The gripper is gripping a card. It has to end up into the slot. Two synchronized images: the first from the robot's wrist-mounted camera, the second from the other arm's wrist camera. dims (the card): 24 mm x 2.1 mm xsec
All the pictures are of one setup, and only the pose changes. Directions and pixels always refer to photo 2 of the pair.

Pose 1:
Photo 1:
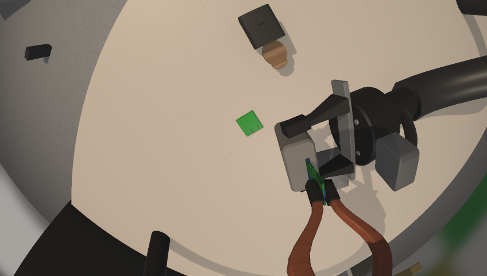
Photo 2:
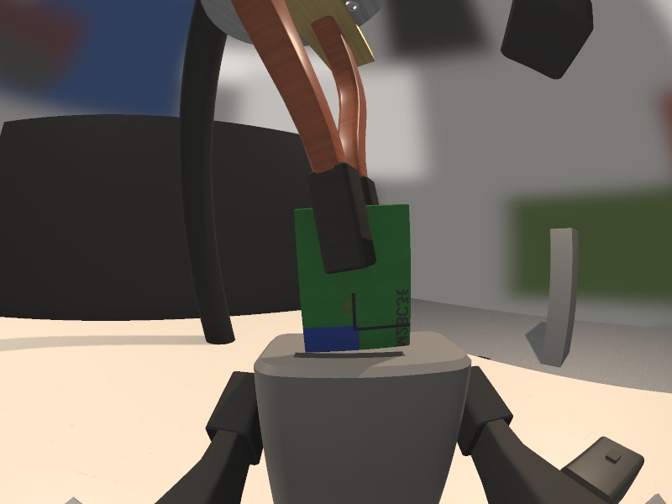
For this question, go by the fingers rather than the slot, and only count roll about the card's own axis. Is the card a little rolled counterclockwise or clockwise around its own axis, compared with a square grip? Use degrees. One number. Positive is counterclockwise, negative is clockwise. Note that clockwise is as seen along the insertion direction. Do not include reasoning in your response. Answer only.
23

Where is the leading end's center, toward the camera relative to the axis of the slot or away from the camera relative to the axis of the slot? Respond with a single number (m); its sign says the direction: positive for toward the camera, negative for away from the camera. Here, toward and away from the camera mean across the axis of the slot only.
-0.001
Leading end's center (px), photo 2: (357, 348)
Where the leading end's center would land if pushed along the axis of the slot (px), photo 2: (357, 353)

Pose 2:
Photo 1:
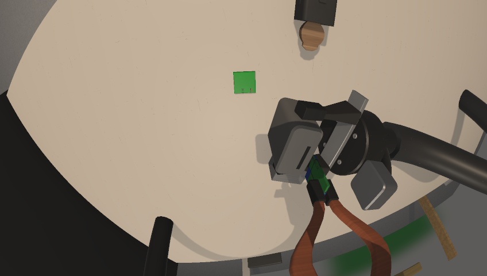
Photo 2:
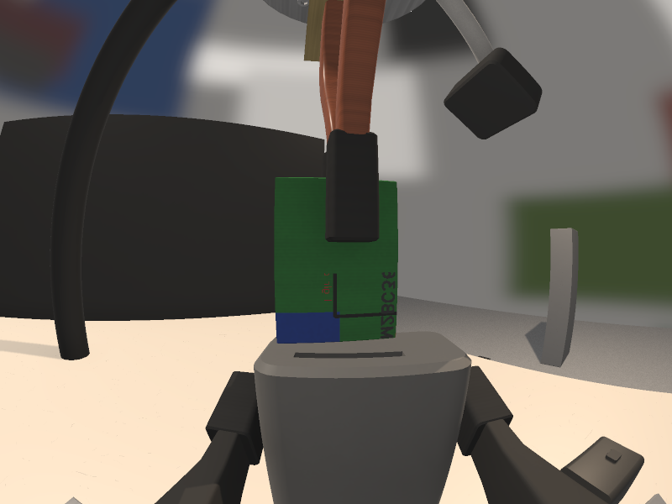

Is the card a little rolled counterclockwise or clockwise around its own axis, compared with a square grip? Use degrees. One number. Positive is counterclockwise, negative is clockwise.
0

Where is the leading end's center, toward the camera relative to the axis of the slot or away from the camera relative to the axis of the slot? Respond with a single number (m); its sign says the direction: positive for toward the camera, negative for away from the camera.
0.006
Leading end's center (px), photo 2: (337, 340)
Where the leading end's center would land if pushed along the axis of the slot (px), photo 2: (337, 365)

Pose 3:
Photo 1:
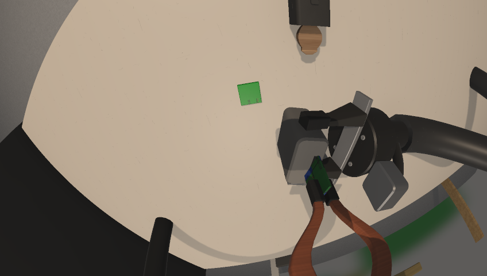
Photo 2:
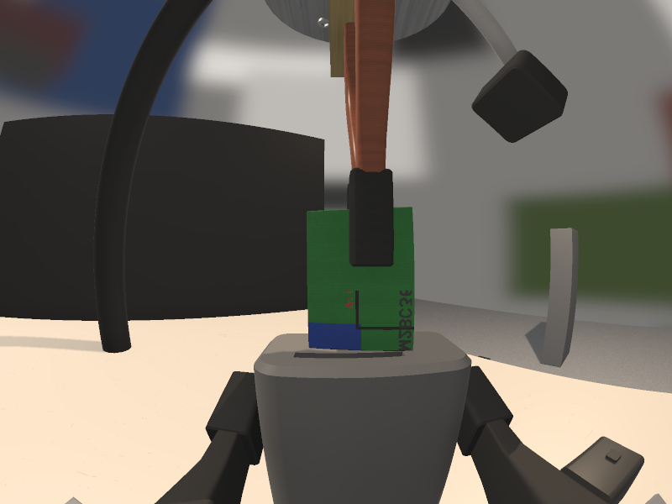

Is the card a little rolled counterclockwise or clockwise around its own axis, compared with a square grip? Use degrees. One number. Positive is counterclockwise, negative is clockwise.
-11

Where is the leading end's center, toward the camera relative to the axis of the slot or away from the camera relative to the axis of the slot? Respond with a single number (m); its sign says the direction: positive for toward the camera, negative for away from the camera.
-0.001
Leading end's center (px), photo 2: (360, 349)
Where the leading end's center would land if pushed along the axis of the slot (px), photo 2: (360, 353)

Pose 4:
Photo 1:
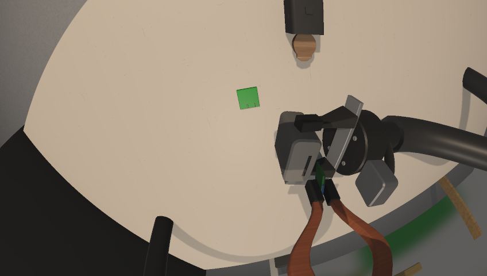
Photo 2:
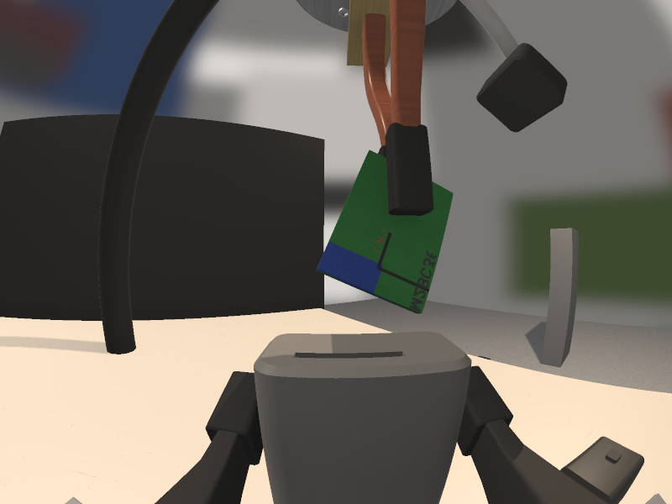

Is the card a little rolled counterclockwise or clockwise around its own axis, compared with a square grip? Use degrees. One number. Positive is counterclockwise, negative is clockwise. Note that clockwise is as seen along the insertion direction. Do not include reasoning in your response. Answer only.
4

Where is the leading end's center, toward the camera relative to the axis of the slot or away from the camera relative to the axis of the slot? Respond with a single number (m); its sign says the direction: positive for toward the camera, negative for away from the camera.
0.003
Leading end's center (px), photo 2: (370, 293)
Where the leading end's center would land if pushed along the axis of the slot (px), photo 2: (369, 361)

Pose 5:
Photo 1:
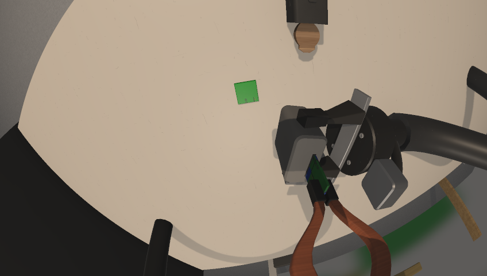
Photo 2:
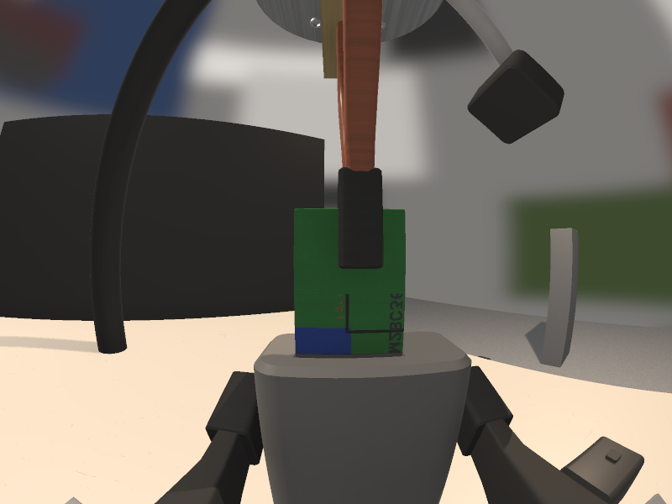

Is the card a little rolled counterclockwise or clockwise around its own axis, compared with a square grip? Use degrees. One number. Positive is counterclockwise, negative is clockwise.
0

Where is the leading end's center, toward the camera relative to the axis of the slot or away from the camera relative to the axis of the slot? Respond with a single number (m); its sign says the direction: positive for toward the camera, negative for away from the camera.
0.000
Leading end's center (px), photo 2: (349, 352)
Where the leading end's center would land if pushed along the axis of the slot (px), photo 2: (349, 355)
